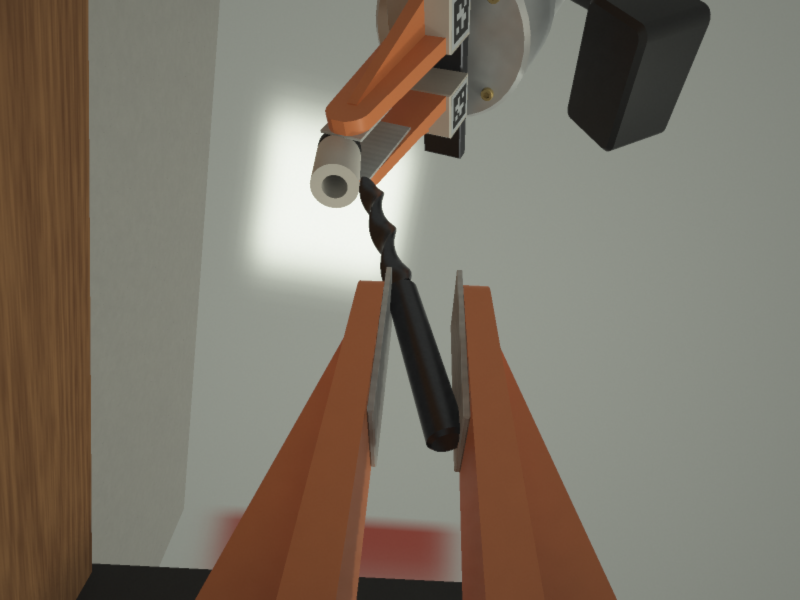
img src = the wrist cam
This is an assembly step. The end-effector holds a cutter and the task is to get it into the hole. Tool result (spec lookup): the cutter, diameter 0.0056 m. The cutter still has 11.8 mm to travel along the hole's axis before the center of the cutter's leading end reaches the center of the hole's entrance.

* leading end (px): (368, 185)
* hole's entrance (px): (334, 186)
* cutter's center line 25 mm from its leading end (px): (388, 249)
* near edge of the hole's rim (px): (335, 175)
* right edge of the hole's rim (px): (347, 188)
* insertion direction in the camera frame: [-0.04, -0.68, 0.74]
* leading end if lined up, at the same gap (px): (331, 211)
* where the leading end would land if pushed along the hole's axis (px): (369, 161)
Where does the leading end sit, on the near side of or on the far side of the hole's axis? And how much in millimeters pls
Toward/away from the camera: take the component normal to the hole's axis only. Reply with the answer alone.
near side, 8.0 mm
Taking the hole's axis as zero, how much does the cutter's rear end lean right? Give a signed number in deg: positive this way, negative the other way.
9
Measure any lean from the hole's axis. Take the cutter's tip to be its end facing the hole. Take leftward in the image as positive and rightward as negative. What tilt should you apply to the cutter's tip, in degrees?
-9°
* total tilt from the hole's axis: 9 degrees
